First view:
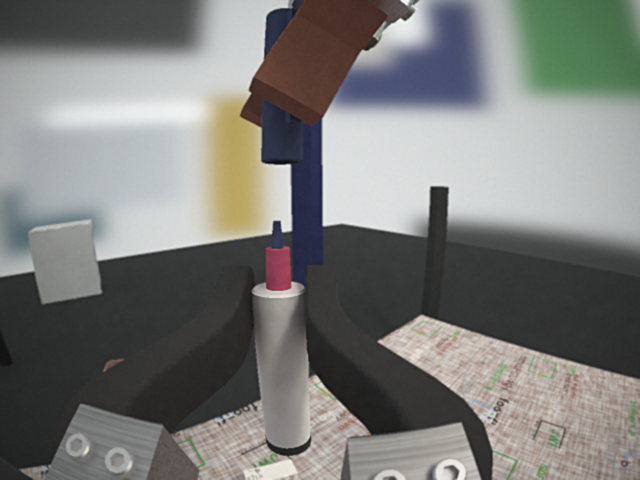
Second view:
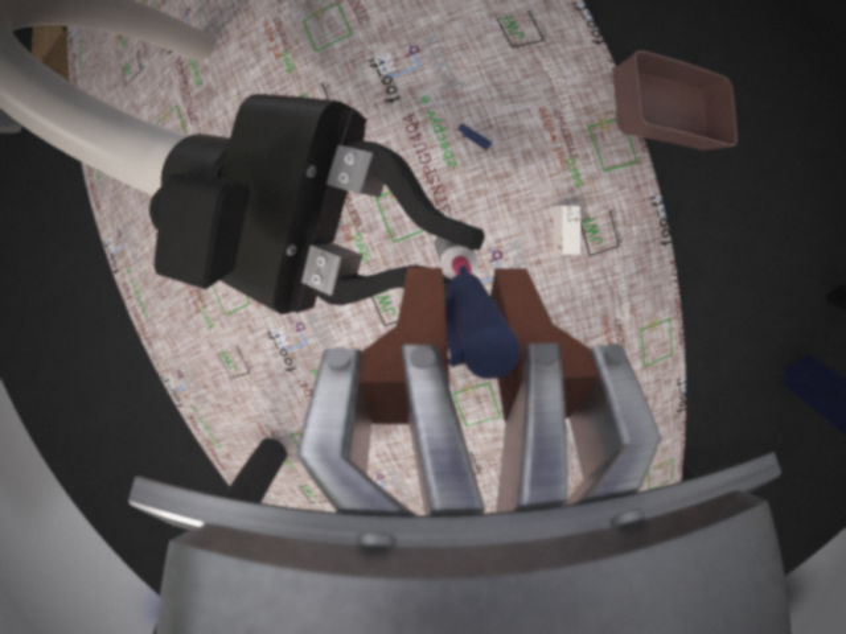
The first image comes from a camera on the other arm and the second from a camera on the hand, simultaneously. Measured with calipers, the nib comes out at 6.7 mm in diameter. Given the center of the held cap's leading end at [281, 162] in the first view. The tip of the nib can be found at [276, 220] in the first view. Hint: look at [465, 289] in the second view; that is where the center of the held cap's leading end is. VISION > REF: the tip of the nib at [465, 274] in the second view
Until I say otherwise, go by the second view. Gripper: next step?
Move the held cap 0.18 cm to the right and 0.11 cm toward the top of the picture. Then push it straight on.
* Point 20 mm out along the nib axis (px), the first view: [276, 143]
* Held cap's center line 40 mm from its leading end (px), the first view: [284, 26]
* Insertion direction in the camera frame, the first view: [0.01, 0.99, 0.10]
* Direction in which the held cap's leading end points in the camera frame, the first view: [0.01, 0.99, 0.10]
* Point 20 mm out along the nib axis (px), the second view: [473, 290]
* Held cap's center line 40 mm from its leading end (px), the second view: [489, 346]
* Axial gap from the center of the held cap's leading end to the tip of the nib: 1.48 cm
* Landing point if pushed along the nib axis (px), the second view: [459, 277]
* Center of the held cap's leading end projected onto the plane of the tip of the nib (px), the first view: [282, 220]

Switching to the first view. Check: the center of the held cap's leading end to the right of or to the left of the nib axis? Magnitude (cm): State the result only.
Right, 0.14 cm

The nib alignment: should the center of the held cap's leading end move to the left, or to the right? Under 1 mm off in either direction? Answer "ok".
Left
